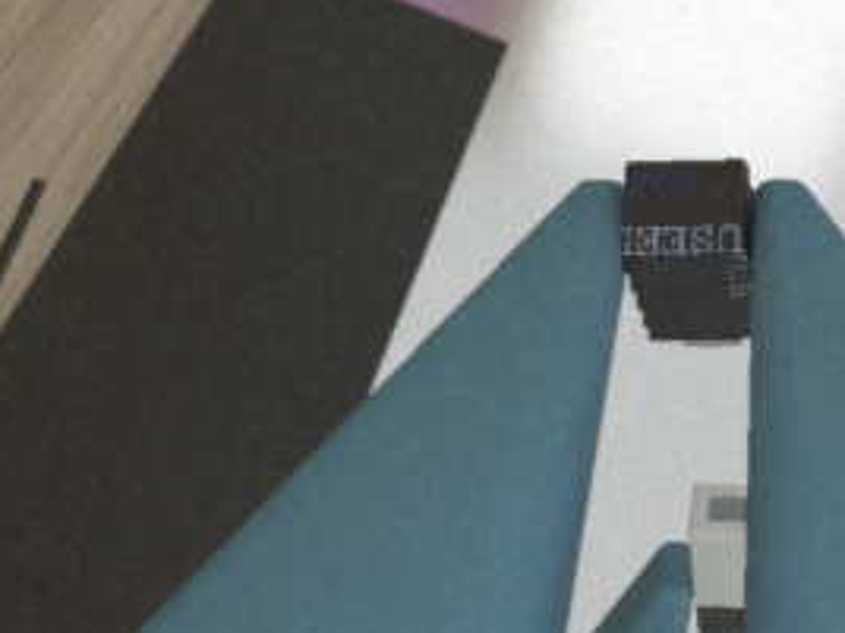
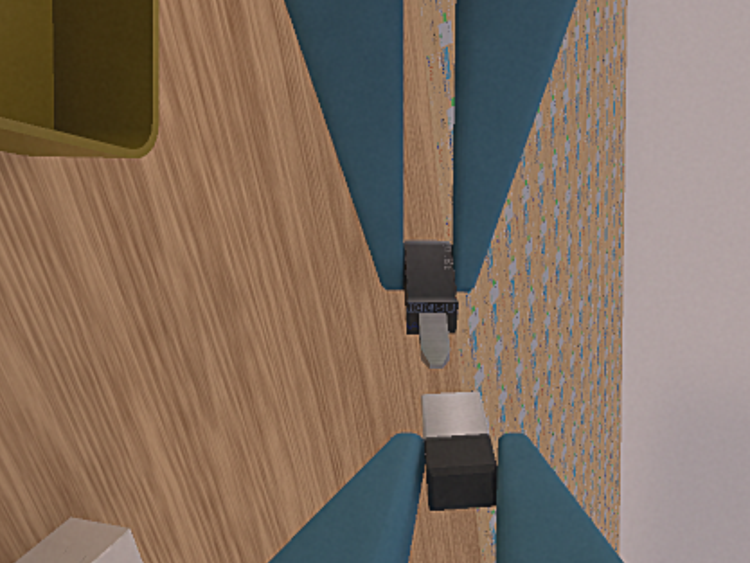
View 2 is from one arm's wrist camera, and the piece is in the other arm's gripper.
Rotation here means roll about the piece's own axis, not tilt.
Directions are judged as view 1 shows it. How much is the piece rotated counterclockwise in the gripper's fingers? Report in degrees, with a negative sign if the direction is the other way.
+1
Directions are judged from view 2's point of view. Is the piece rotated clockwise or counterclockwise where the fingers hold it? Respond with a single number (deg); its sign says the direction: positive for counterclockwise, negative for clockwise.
-1
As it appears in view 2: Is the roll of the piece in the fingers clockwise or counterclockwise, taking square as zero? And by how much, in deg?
clockwise, 1 deg
